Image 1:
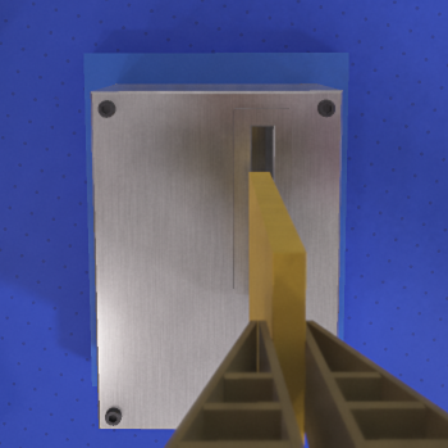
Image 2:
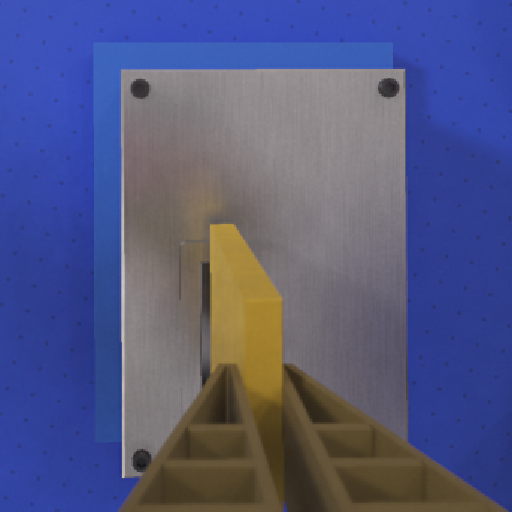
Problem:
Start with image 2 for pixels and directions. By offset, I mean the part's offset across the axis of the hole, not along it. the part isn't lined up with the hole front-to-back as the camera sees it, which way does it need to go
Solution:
back, away from the camera
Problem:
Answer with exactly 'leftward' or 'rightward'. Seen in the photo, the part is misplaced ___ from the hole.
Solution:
rightward
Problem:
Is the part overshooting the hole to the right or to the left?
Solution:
right
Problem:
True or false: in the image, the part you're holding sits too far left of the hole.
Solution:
False
